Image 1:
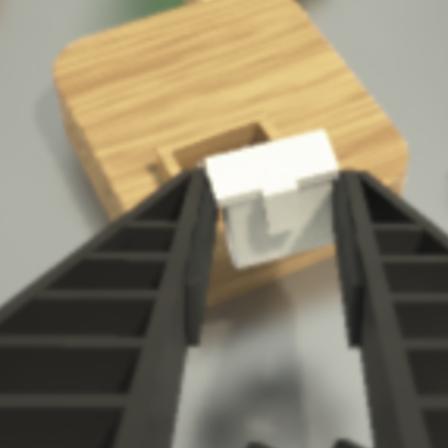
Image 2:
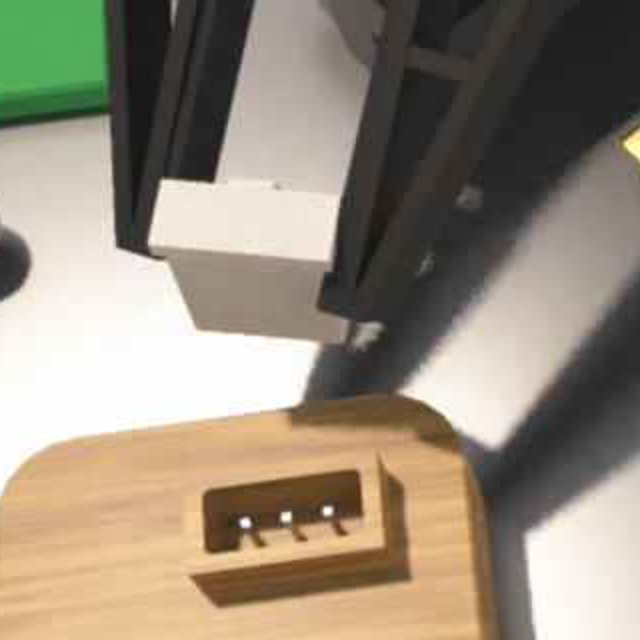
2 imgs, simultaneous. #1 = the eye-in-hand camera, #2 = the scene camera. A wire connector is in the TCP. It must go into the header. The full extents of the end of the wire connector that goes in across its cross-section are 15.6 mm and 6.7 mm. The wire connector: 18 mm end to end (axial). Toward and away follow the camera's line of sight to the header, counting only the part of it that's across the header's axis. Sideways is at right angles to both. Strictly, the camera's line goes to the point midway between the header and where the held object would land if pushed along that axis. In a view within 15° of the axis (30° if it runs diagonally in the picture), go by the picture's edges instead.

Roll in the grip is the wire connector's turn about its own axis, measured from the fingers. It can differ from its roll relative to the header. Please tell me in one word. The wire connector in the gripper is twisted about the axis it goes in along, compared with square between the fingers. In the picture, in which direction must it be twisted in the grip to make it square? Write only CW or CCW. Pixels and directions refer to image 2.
CW
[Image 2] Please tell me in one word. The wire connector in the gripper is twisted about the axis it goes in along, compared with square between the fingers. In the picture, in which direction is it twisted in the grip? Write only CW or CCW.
CCW
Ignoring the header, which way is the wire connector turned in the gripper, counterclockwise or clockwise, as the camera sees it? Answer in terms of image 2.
It's turned counterclockwise in the gripper.
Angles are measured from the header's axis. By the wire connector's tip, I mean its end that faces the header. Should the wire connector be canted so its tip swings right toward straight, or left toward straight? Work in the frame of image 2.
Right
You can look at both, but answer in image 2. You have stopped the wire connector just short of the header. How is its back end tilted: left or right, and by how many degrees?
Right, 5°
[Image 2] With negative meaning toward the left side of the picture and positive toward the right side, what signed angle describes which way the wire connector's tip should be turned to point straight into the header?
+5°
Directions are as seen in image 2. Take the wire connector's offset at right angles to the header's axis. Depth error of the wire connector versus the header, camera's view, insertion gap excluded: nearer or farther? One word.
farther
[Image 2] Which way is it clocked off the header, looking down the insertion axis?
Clockwise
